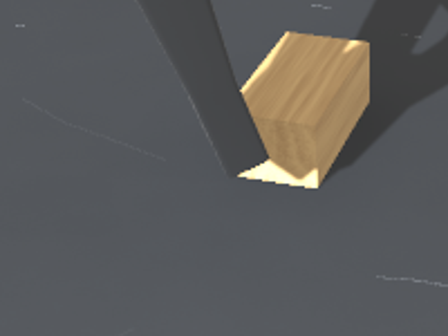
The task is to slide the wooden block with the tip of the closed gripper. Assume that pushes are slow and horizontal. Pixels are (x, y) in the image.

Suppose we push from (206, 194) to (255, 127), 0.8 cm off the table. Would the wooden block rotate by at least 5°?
Yes.
